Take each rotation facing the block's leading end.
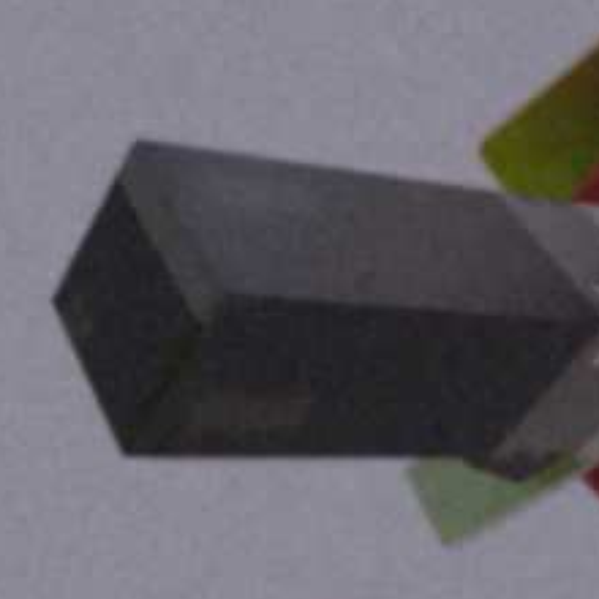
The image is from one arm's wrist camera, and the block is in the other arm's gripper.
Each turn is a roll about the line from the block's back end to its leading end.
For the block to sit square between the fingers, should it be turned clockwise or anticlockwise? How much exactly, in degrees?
12° clockwise
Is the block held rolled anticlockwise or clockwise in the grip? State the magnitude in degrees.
12° anticlockwise
